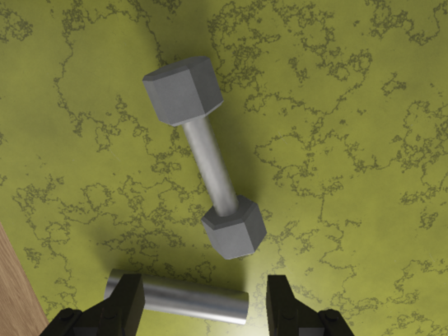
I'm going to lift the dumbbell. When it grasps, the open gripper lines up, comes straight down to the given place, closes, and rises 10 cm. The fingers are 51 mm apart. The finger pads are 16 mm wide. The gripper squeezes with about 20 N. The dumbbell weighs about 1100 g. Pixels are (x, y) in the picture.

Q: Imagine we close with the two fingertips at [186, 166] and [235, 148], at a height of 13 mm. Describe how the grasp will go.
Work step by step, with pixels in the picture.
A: Way in: clear.
The fingers overlap it by 25 mm from their tips.
Width at the pads: 24 mm
Once gripped, the pads press on it head-on.
Weight: about 1100 g
Center of mass: [211, 164], 2 mm horizontally from the middle of where it's gripped
The pads can hold that.
Answer: It's held firmly, and lifts cleanly.
